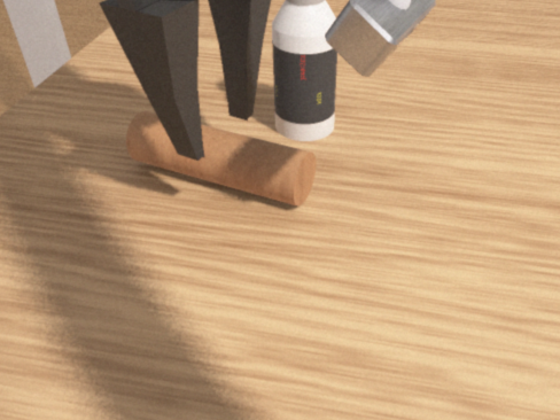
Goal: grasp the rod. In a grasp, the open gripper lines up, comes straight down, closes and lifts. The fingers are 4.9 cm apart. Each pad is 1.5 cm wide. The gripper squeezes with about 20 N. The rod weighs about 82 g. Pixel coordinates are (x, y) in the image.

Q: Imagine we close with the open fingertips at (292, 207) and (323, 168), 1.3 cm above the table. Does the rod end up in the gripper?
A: Yes
